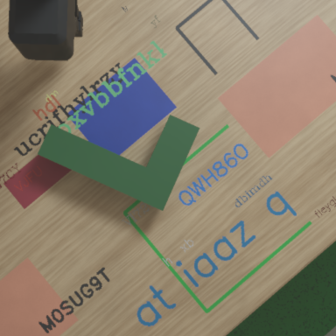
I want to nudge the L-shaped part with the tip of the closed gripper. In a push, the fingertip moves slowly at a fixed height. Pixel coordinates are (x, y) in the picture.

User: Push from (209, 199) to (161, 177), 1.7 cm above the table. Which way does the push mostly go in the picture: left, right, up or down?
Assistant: left

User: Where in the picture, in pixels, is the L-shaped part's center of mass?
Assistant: (126, 162)

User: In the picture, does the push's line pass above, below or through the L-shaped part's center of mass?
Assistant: Through it

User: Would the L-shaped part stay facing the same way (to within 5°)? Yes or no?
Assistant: Yes
